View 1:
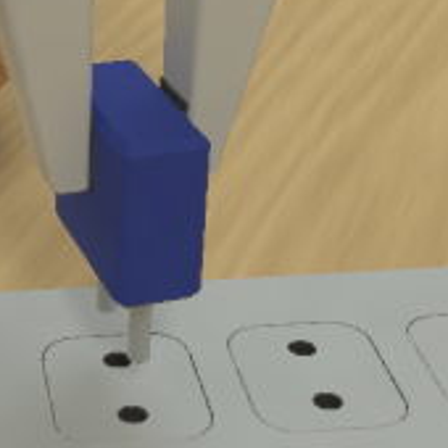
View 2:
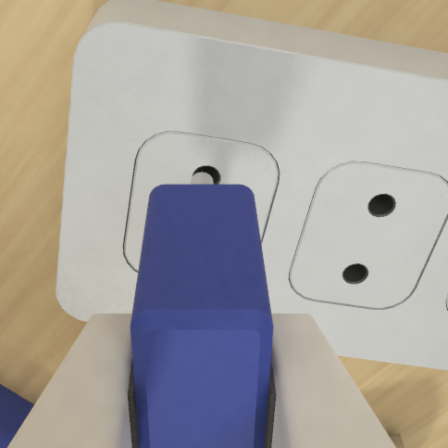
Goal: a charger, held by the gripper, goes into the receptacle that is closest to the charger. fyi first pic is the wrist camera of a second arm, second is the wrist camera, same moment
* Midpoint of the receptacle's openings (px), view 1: [124, 386]
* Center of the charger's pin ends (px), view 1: [122, 333]
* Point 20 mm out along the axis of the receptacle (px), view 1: [128, 300]
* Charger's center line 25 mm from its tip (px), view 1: [126, 221]
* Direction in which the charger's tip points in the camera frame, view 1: [-0.01, 0.87, 0.50]
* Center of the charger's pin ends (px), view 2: [201, 221]
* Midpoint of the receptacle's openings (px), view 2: [198, 215]
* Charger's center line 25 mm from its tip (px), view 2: [201, 305]
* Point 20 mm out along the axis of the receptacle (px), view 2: [197, 272]
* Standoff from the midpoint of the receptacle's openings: 9.6 mm
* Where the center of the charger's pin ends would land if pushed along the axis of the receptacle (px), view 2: [201, 197]
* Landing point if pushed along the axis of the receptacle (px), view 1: [120, 373]
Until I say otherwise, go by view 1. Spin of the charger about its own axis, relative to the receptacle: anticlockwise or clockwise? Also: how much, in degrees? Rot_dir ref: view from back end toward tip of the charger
Anticlockwise, 10°
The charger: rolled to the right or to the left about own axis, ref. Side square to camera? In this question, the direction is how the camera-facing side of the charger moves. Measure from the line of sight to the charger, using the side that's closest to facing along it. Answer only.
Right
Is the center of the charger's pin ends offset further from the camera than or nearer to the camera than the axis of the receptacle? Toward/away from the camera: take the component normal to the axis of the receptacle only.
Further
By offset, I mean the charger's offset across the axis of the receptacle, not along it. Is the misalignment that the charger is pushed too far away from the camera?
Yes
